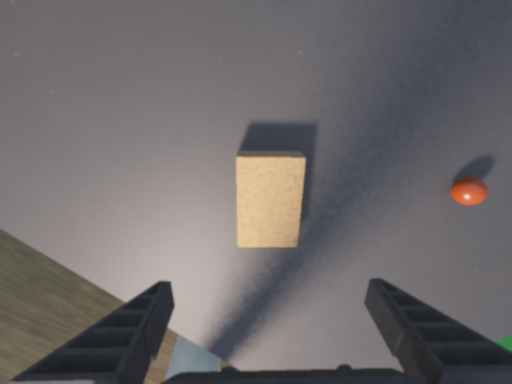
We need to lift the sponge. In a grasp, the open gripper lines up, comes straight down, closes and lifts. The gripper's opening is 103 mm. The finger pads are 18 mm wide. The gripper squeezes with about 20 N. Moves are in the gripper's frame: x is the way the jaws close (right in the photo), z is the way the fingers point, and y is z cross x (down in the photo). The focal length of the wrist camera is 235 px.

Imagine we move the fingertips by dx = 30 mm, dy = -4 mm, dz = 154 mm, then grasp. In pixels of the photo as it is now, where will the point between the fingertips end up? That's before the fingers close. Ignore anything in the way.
[286, 184]

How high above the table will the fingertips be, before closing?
5 mm

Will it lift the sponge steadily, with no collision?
No
